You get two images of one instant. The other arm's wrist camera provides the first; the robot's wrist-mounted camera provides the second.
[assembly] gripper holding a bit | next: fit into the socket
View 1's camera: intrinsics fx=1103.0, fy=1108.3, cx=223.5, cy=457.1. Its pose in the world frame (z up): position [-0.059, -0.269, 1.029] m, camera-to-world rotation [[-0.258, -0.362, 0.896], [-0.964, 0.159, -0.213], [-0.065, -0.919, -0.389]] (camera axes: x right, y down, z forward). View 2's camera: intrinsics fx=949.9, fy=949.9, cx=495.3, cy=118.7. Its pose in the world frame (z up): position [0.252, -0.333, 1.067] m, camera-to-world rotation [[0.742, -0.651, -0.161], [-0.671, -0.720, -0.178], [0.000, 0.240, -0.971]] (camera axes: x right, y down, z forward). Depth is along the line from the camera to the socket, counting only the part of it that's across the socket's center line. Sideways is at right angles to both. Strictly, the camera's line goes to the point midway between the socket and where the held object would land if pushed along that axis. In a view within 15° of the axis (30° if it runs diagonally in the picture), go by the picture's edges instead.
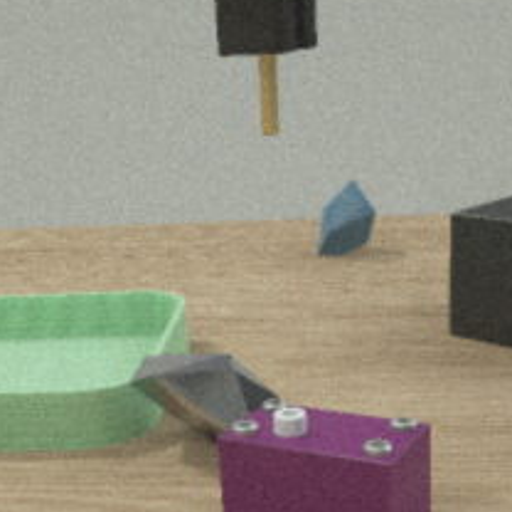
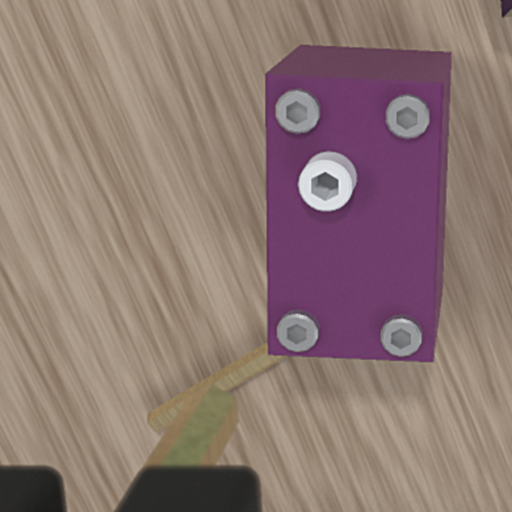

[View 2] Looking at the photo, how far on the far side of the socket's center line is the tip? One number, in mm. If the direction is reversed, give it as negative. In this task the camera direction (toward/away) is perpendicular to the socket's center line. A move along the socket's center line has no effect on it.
-4.5

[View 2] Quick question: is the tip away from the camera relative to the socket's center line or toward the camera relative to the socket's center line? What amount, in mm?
4.5 mm toward

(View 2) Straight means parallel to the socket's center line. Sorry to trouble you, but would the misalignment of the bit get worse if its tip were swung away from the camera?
No

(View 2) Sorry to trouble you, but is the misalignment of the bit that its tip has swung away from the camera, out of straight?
No
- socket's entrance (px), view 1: (289, 413)
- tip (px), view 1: (270, 134)
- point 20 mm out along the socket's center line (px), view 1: (286, 340)
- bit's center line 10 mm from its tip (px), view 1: (268, 91)
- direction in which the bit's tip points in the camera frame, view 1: [0.06, 0.89, 0.44]
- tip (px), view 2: (215, 407)
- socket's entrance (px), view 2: (325, 186)
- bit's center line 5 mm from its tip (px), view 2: (193, 442)
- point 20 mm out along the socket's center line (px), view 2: (299, 231)
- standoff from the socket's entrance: 70.6 mm
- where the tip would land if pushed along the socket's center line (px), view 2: (344, 165)
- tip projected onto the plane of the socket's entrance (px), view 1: (283, 407)
